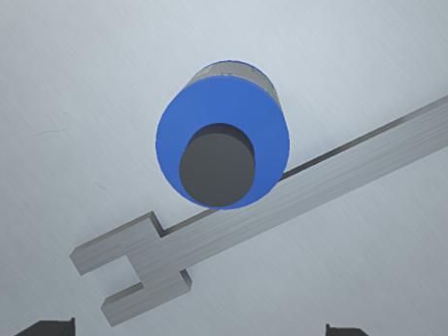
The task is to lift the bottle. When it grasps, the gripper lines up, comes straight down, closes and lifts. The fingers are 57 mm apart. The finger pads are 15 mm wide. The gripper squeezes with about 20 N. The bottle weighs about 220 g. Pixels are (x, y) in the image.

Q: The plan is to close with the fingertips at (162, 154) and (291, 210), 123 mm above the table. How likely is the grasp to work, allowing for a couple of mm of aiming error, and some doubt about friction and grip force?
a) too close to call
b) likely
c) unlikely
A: a
